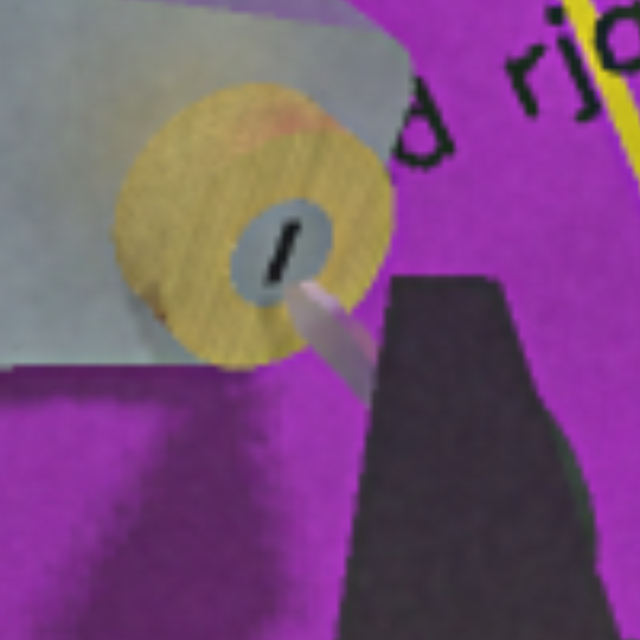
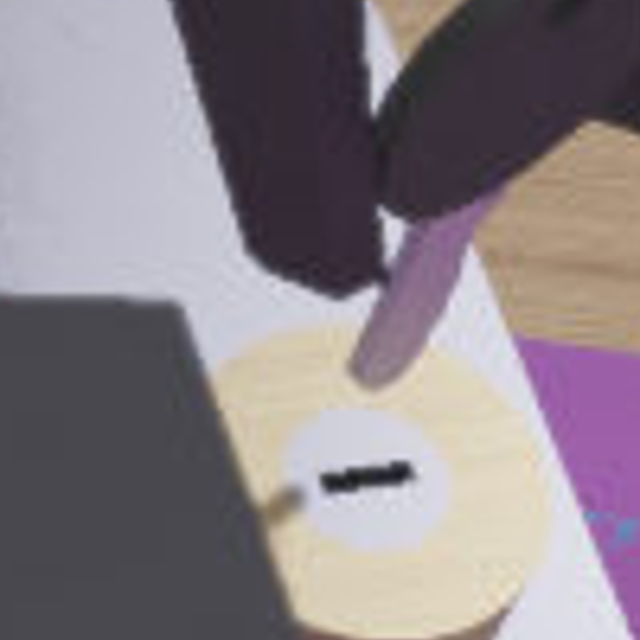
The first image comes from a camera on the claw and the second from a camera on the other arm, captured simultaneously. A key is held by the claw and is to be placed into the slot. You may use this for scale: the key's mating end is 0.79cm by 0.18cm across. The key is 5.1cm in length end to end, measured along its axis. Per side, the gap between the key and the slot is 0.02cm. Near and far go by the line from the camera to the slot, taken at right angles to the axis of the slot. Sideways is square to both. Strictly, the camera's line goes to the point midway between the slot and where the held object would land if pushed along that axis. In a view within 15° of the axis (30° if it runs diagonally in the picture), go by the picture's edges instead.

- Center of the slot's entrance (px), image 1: (281, 253)
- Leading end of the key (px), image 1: (291, 290)
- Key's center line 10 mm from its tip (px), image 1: (340, 338)
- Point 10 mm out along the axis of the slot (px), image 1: (328, 298)
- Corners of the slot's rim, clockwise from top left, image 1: (285, 220), (301, 221), (278, 285), (262, 285)
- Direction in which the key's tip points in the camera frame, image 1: [-0.53, -0.57, 0.63]
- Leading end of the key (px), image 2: (378, 380)
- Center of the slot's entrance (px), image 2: (367, 478)
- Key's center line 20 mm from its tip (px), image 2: (449, 225)
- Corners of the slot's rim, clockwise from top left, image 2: (315, 473), (410, 459), (419, 482), (324, 496)
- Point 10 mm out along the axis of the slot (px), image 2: (400, 408)
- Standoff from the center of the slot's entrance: 8.2 mm
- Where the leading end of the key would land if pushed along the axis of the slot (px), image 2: (352, 437)
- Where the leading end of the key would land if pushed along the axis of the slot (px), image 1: (253, 252)
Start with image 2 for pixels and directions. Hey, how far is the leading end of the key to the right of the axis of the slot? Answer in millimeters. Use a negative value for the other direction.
-2.5
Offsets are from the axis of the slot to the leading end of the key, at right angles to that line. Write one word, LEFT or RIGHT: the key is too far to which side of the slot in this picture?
LEFT
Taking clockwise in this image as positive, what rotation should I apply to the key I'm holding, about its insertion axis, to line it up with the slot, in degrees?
+21.0°
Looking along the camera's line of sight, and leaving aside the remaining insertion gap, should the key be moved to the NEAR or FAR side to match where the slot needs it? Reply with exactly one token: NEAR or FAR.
NEAR
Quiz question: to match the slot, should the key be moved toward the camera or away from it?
Toward it
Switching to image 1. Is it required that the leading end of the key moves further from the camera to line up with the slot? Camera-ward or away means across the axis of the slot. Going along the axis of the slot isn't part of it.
Yes
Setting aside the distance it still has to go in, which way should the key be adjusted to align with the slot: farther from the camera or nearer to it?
Farther
